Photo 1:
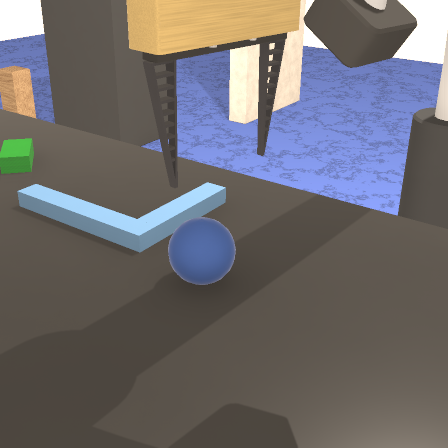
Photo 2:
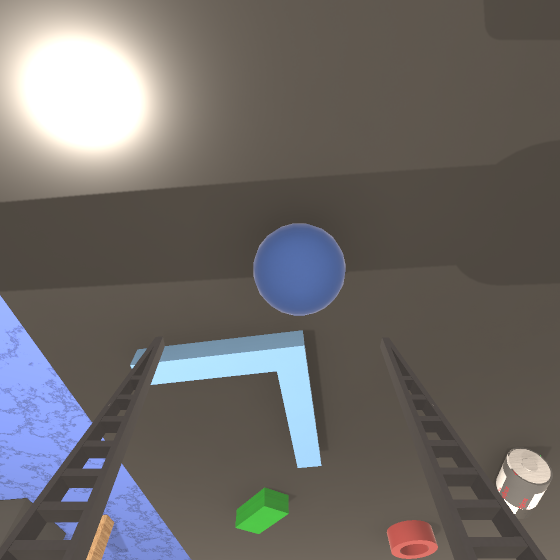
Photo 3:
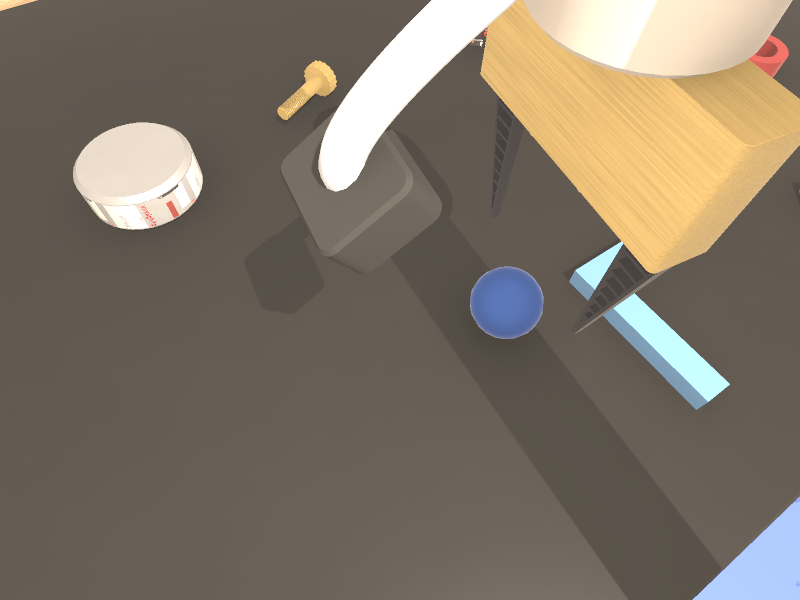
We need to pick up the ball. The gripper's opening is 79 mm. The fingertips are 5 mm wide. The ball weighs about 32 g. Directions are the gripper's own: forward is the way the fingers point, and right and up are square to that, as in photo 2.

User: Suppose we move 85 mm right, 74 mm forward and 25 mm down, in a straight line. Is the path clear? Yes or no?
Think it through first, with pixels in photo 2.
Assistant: Path of the gripper's tip: (273, 341) to (417, 287)
Height above the table: 81 mm to 8 mm
After 60 mm, a finger hits the ball at (282, 303).
Answer: No

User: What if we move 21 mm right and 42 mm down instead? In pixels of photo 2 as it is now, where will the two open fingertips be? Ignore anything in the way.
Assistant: (230, 413) and (413, 413)

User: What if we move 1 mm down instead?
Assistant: (164, 342) and (380, 343)
